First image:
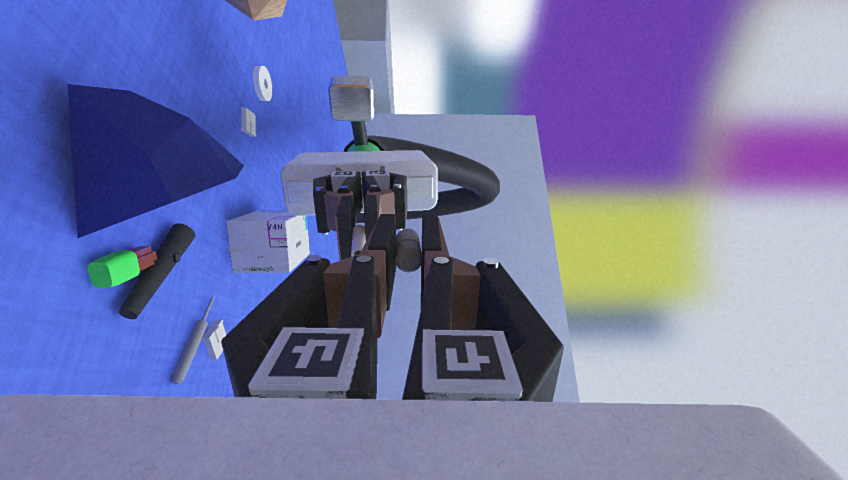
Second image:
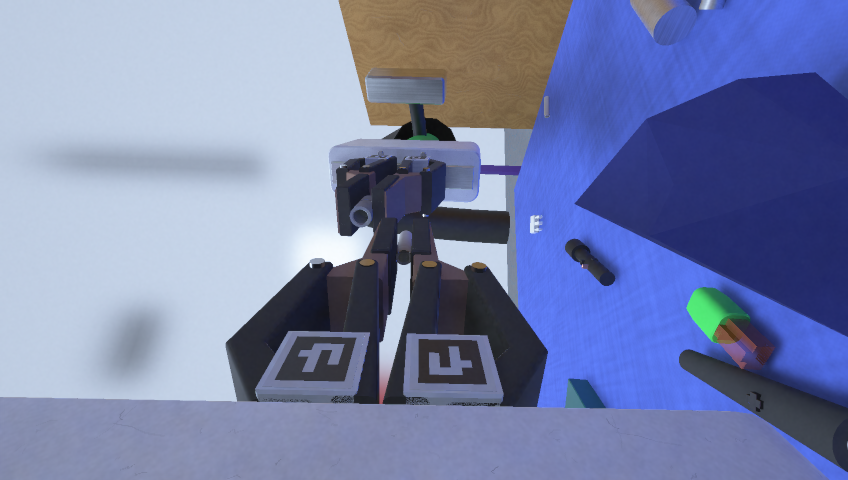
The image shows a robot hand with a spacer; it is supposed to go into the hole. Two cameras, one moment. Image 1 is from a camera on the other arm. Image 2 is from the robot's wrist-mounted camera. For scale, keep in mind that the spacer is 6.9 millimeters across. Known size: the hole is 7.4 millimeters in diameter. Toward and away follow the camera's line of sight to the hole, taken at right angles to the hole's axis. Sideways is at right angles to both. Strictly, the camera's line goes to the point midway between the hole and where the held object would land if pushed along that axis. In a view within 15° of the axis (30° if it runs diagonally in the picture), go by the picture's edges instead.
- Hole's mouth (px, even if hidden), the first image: x=407, y=239
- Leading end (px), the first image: x=358, y=254
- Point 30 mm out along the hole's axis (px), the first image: x=405, y=218
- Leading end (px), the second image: x=406, y=237
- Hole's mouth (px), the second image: x=360, y=217
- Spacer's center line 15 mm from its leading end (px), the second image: x=405, y=247
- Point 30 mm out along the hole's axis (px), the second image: x=343, y=238
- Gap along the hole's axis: 3.0 mm
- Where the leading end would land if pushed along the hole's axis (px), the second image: x=406, y=235
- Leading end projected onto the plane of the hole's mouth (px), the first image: x=357, y=257

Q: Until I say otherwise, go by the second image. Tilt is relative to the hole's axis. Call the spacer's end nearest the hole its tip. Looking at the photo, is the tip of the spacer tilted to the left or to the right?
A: To the left.

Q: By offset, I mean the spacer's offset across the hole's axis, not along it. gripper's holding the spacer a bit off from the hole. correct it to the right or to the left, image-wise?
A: to the left

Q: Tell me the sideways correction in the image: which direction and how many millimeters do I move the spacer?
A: Left, 24.6 mm

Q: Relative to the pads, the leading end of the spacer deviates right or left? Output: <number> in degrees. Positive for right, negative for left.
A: 0

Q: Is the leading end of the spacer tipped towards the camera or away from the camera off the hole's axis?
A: Away

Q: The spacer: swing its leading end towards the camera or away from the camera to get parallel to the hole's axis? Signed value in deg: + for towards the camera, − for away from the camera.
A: 5

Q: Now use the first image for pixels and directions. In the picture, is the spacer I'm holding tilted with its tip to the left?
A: No

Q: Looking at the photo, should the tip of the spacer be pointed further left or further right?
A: It should be pointed further left.

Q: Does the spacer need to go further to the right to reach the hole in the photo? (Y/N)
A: Y

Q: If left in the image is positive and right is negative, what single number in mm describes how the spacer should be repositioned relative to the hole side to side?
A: -22.1 mm
